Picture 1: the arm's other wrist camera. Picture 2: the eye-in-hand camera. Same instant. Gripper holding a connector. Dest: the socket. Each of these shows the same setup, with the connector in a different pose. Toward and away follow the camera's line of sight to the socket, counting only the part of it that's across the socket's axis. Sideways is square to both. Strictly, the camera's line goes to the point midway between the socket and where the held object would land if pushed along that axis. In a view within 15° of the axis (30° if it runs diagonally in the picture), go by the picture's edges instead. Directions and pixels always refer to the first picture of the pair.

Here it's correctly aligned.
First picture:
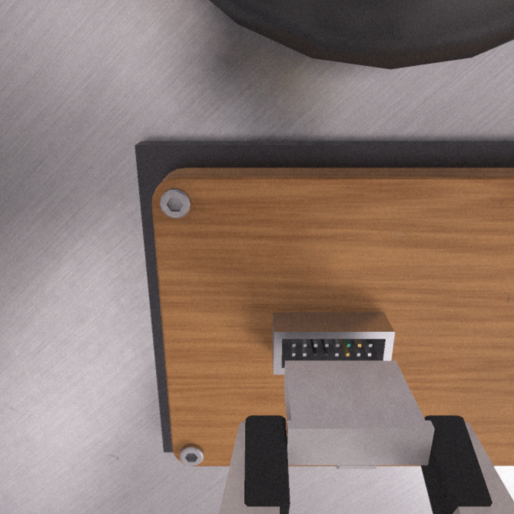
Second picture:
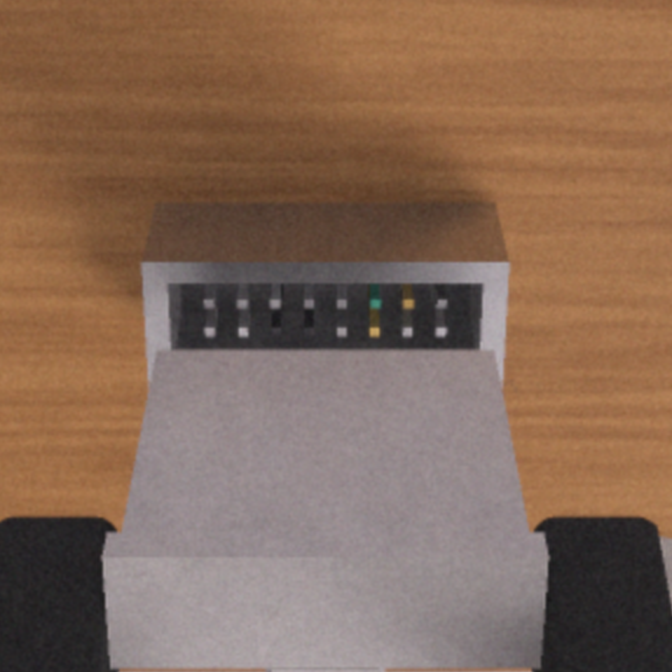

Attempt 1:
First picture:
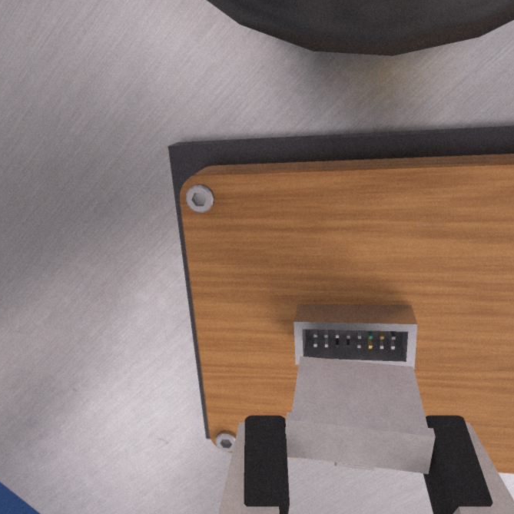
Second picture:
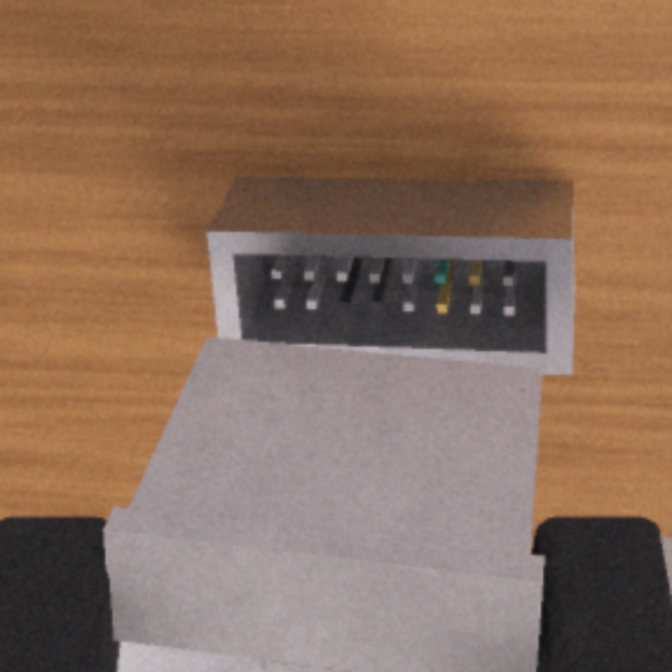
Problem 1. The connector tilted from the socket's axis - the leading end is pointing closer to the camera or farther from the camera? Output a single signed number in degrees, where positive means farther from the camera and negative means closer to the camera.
0

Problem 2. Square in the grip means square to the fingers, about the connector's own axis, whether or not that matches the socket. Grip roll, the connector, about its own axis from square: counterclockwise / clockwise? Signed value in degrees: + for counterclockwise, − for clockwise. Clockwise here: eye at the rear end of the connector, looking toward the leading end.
0
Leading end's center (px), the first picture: [354, 375]
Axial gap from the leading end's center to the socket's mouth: 9.2 mm

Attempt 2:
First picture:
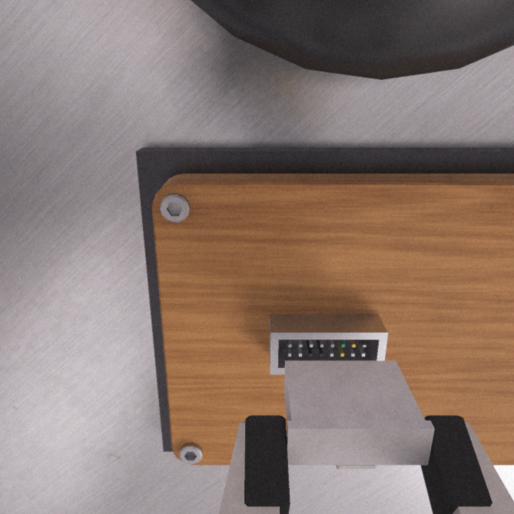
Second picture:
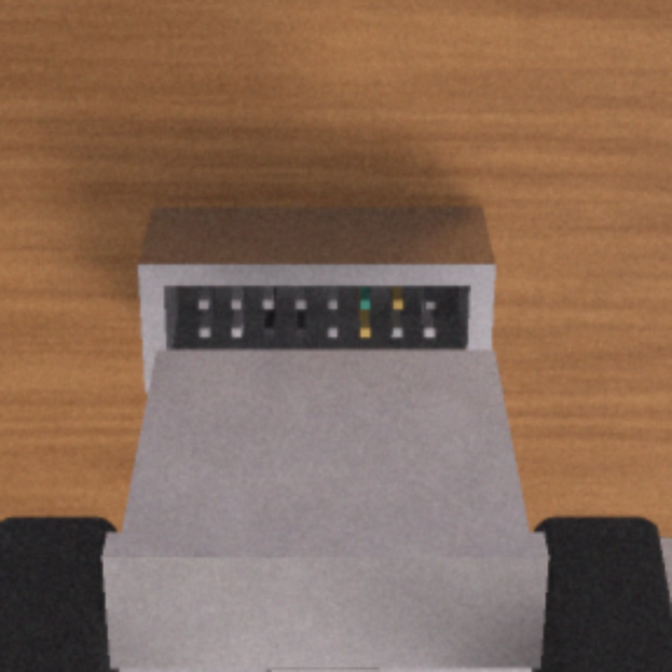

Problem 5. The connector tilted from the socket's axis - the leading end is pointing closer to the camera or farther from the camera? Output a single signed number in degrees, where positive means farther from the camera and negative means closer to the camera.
0

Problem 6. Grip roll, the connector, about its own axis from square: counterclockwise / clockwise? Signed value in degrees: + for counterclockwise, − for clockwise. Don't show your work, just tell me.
0
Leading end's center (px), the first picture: [338, 375]
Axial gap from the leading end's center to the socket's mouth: 10.9 mm

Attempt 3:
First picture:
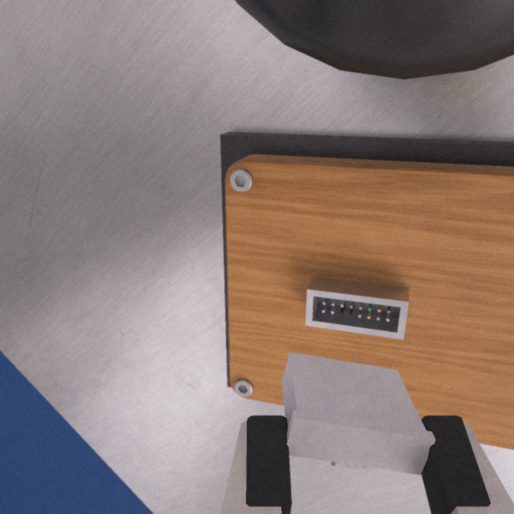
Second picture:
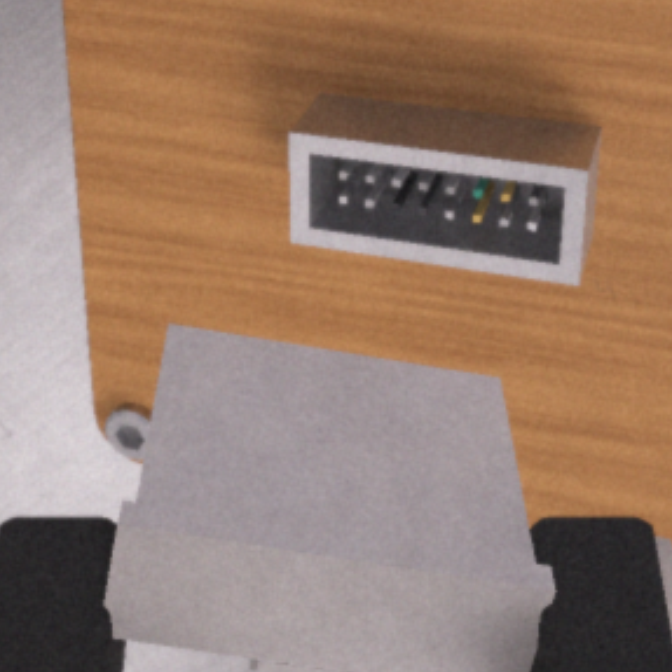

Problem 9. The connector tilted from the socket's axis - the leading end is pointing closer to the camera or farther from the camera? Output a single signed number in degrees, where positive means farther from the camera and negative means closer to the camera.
2

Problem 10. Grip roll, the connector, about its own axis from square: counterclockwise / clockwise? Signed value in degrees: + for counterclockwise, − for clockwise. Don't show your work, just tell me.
-11
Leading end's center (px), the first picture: [338, 375]
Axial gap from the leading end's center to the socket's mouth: 32.6 mm

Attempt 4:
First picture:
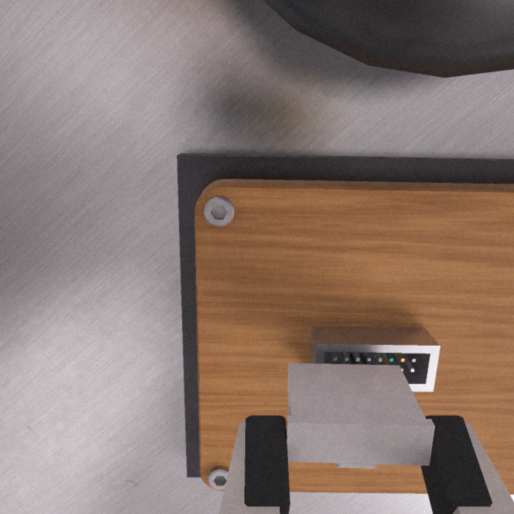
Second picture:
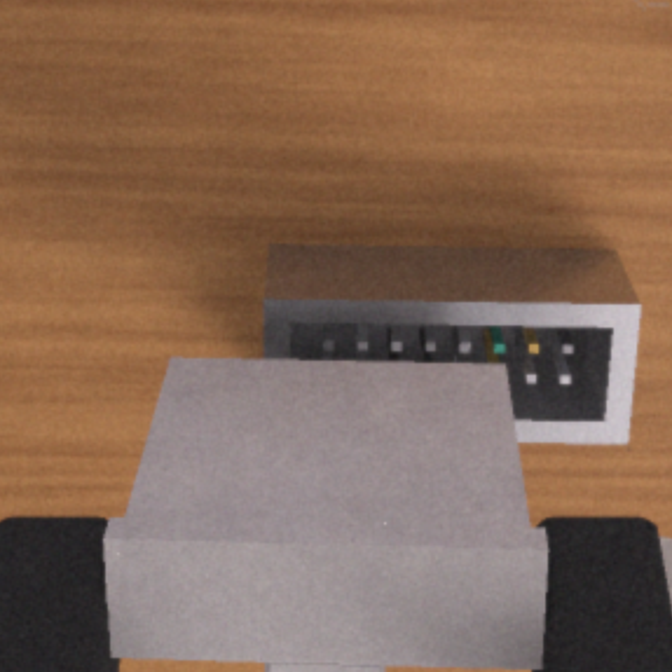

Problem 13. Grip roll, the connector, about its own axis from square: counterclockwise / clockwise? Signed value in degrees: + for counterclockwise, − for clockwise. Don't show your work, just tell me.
0
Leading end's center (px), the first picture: [342, 379]
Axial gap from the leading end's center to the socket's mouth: 4.3 mm

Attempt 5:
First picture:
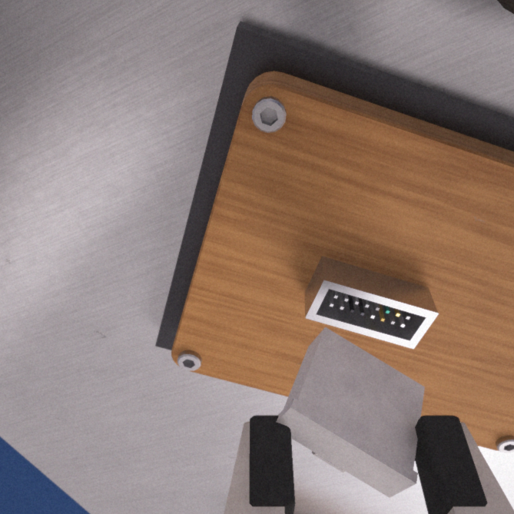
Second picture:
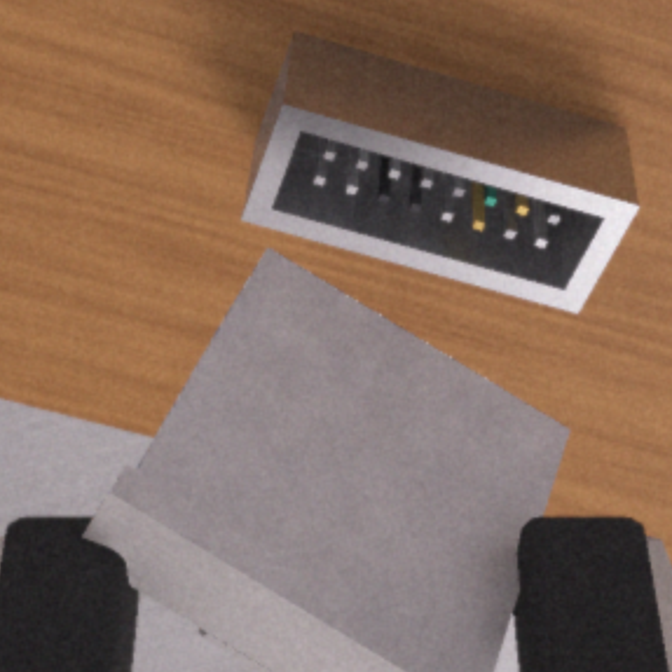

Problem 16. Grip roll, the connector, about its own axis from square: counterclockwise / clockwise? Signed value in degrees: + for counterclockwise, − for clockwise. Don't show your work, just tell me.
-23
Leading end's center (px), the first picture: [365, 365]
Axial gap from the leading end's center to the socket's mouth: 13.0 mm
